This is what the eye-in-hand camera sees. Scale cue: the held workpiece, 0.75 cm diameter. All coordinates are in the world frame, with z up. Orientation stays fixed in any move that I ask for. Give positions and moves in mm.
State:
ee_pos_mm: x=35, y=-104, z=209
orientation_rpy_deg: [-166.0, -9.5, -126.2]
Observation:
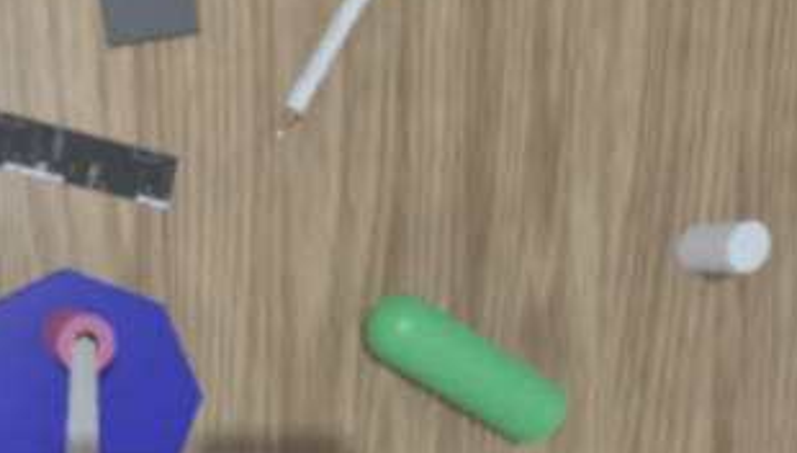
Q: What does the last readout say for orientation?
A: [-166.0, -9.5, -126.2]
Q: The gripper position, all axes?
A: x=35, y=-104, z=209
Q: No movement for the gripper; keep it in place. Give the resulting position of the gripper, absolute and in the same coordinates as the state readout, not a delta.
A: x=35, y=-104, z=209
